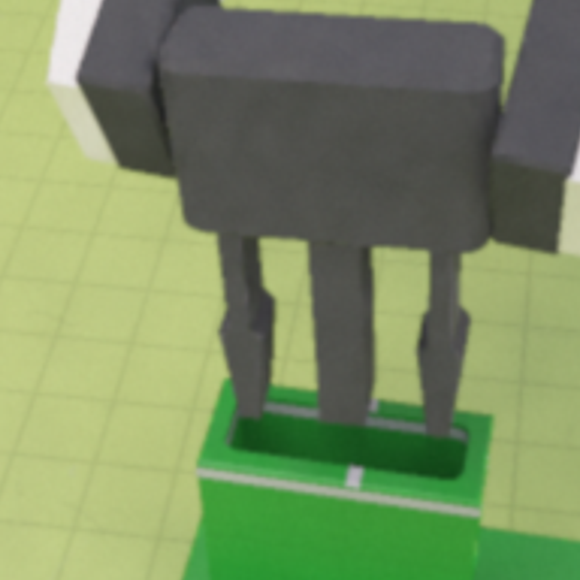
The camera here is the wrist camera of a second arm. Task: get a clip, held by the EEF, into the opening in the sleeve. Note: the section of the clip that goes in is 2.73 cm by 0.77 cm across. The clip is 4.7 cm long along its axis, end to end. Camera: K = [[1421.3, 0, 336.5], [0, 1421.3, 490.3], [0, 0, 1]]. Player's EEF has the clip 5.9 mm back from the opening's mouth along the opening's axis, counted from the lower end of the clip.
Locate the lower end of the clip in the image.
(348, 402)
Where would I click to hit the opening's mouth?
(347, 436)
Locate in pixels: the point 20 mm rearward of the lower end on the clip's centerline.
(342, 270)
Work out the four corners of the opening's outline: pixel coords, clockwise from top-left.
(238, 392), (471, 425), (462, 483), (221, 448)
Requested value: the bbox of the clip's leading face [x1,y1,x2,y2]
[238, 369, 457, 437]
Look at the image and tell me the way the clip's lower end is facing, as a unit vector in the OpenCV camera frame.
[0.04, 0.65, 0.76]
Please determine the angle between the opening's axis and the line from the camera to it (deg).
41
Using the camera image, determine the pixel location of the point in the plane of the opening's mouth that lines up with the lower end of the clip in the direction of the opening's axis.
(347, 435)
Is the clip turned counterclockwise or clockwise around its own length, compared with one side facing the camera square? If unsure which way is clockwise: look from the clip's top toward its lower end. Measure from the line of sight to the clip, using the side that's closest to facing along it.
Clockwise
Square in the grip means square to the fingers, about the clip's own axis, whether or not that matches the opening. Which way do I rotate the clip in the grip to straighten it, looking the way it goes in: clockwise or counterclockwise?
clockwise
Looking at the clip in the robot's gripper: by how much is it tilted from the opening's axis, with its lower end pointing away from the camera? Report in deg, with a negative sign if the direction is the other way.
-2
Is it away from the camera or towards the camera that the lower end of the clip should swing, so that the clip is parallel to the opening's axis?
Away
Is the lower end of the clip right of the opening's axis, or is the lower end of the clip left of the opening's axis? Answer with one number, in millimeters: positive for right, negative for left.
0.0
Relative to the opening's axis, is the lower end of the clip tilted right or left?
Right
